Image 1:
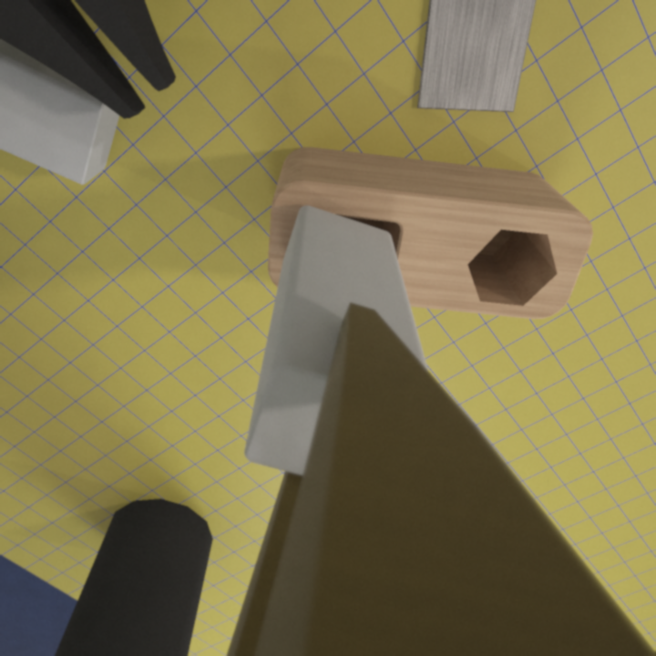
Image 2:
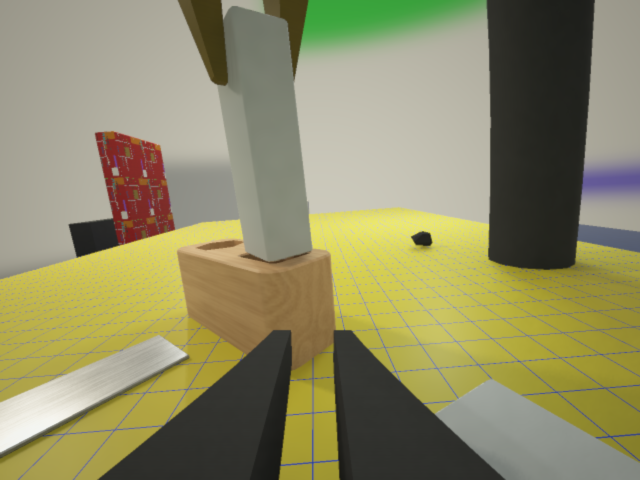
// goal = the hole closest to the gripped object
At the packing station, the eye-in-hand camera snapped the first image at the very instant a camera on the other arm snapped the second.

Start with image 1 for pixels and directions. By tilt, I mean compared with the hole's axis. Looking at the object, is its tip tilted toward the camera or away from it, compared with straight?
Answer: away

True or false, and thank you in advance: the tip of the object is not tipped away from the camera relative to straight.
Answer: False

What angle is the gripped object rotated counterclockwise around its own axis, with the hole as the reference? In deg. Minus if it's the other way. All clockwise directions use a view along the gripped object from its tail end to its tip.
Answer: -12

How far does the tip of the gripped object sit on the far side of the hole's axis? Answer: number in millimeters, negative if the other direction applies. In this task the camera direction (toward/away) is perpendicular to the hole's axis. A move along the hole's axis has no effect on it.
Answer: -1.9

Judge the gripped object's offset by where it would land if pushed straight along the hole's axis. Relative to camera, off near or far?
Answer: Near

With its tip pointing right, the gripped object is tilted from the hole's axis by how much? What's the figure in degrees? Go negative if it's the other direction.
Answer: 0
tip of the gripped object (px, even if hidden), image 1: (336, 250)
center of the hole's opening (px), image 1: (349, 251)
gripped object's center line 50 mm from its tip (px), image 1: (337, 307)
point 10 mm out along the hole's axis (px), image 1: (349, 262)
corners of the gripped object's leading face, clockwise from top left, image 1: (302, 204), (391, 234), (367, 292), (283, 265)
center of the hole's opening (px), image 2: (274, 253)
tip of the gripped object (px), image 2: (277, 251)
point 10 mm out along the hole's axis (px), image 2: (272, 237)
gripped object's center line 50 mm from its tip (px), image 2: (265, 163)
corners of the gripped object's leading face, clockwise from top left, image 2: (245, 251), (283, 242), (313, 250), (270, 262)
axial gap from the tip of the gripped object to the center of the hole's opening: 2.3 mm
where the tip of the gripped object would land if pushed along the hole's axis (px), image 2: (278, 255)
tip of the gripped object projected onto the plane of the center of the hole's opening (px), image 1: (336, 247)
